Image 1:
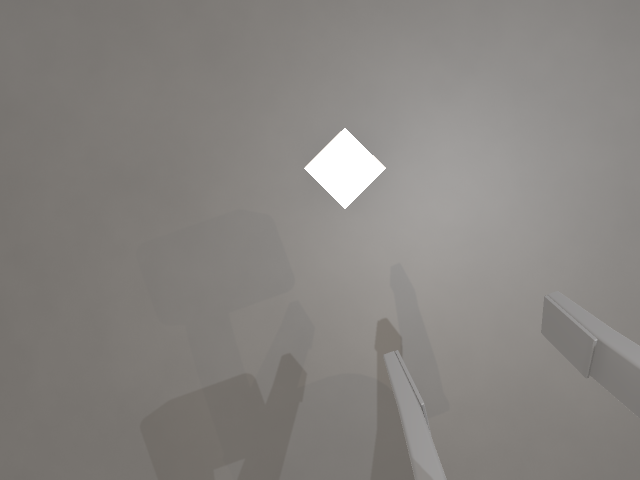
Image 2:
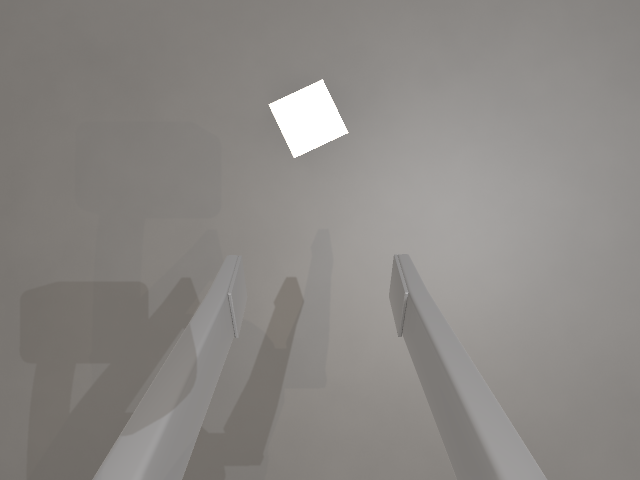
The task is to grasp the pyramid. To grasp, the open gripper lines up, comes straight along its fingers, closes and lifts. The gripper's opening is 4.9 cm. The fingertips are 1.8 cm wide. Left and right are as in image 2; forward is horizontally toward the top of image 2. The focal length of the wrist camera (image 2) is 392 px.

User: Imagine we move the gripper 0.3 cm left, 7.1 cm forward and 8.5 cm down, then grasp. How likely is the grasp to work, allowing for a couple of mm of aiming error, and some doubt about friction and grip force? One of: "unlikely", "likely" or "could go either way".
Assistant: unlikely

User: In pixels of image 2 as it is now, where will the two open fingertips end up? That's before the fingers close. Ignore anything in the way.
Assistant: [268, 141] and [356, 140]
